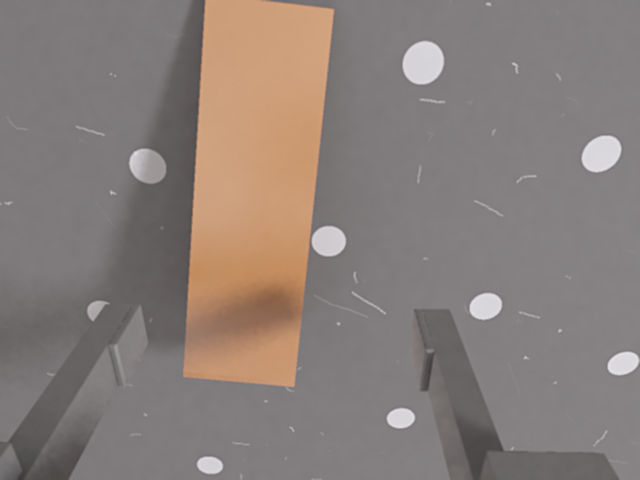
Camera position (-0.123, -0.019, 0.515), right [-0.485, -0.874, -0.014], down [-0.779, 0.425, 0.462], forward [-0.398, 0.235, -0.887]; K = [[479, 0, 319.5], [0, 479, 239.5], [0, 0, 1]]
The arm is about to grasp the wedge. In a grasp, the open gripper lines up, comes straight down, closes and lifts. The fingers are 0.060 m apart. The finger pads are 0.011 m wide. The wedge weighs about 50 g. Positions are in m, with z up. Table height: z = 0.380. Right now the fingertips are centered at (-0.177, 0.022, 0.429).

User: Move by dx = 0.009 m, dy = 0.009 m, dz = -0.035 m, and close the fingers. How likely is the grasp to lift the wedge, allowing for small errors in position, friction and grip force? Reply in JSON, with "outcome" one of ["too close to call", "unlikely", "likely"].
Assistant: {"outcome": "likely"}

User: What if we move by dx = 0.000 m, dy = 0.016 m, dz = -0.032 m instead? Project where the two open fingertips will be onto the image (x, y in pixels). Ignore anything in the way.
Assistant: (138, 276) and (343, 280)

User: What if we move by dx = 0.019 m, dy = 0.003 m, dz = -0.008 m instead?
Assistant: (93, 245) and (358, 249)

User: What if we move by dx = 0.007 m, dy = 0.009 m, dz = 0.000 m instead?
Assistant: (94, 316) and (362, 320)

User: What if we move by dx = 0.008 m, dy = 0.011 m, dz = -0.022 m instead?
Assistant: (119, 266) and (346, 269)

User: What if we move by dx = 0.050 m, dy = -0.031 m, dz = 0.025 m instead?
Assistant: (20, 61) and (511, 67)

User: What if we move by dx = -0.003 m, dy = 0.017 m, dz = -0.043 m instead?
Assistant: (156, 266) and (346, 269)

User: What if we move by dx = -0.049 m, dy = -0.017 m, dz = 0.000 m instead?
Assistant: (316, 431) and (550, 436)
